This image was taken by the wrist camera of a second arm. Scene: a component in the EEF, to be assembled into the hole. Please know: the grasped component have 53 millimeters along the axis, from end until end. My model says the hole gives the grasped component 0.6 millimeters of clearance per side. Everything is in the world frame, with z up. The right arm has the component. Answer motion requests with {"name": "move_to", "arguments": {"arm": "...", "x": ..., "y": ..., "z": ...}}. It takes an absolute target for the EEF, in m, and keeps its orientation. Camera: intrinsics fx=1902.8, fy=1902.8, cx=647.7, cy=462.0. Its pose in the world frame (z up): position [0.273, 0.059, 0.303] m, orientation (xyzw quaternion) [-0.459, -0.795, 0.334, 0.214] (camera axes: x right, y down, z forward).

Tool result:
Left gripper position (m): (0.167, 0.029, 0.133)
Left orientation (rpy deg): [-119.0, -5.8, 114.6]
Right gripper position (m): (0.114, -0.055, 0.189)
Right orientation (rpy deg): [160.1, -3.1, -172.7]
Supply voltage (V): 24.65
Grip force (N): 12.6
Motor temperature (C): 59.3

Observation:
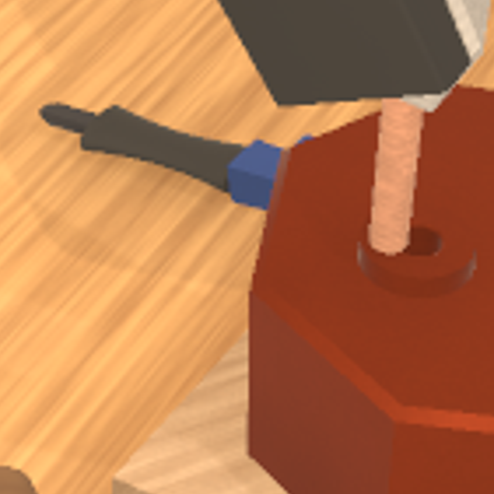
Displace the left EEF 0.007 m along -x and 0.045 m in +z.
{"name": "move_to", "arguments": {"arm": "left", "x": 0.160, "y": 0.029, "z": 0.178}}
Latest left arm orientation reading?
[-119.0, -5.8, 114.6]
